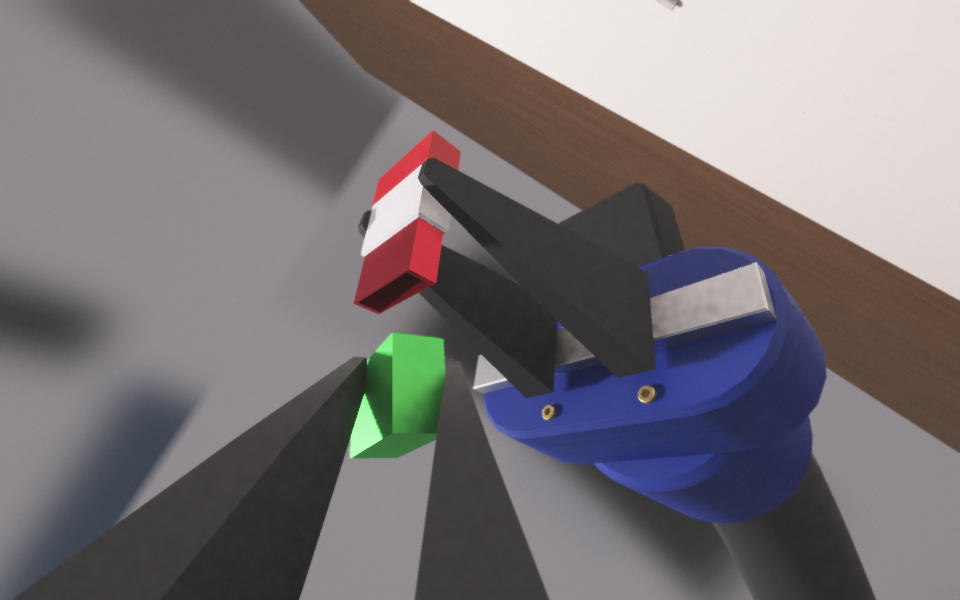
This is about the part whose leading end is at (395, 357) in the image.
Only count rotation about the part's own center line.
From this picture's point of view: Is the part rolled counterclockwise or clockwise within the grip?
Clockwise

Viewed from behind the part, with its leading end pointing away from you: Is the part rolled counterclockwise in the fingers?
No

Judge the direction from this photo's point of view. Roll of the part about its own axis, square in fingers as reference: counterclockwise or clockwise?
Clockwise
